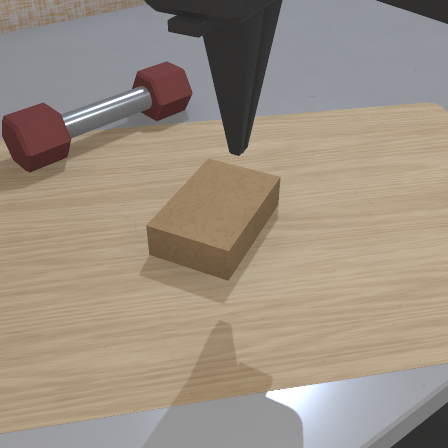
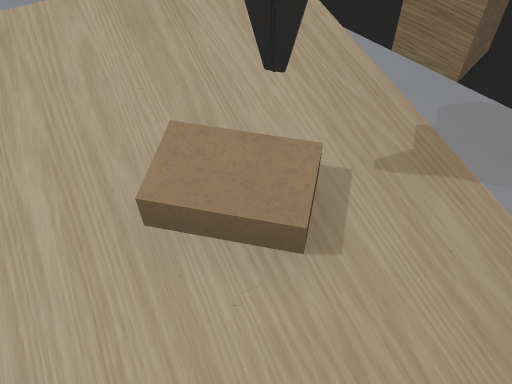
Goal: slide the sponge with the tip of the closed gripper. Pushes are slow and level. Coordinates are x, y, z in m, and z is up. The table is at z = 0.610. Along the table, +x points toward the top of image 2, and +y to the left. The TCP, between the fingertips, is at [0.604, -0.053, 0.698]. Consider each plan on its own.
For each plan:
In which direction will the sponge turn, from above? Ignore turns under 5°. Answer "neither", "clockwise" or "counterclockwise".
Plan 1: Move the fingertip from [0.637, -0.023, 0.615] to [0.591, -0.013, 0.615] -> counterclockwise
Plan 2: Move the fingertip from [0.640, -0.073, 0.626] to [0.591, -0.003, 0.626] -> counterclockwise
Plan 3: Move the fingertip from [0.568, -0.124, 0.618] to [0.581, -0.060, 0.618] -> neither
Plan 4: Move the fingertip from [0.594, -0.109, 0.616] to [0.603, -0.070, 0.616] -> counterclockwise
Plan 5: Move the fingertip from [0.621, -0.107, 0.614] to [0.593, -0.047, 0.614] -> clockwise
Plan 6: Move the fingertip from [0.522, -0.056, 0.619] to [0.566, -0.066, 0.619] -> counterclockwise
